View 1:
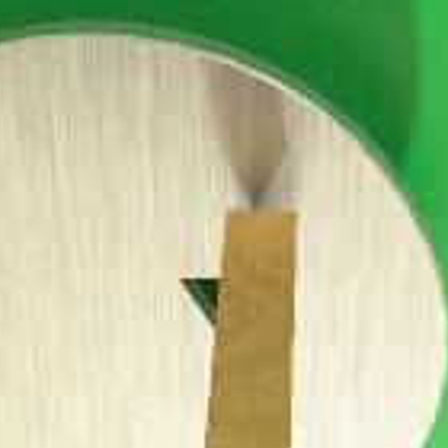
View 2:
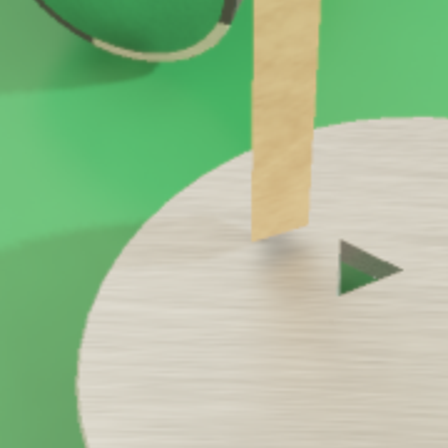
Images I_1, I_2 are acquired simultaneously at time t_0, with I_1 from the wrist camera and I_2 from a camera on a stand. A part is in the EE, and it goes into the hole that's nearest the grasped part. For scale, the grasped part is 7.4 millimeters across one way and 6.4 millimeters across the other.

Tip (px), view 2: x=272, y=221
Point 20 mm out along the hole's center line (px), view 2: x=354, y=145
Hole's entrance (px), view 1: x=220, y=299
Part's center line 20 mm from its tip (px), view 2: x=275, y=94
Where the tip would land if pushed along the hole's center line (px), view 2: x=273, y=235
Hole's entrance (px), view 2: x=360, y=268

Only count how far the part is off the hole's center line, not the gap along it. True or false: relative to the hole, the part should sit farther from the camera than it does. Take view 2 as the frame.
False

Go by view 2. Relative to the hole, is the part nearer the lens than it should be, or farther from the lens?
Farther
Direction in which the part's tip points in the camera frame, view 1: [0.05, -0.65, 0.76]
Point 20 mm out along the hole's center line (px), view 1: x=208, y=405
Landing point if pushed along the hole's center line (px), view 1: x=262, y=215
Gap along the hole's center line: 0.25 cm

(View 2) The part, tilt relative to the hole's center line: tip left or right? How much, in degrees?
5° left

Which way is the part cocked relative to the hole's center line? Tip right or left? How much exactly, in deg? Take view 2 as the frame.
5° left
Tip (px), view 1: x=261, y=227

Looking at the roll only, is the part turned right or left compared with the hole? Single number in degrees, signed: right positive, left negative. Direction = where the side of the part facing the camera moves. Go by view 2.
-1

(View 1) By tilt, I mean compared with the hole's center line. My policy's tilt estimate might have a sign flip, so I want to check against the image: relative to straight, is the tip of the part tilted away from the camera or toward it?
The tip is tilted toward the camera.

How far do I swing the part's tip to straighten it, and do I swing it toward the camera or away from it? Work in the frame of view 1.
5°, away from the camera

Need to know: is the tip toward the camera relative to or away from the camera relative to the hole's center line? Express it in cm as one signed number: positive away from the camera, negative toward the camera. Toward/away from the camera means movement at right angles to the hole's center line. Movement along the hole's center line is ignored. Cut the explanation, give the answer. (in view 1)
-1.09
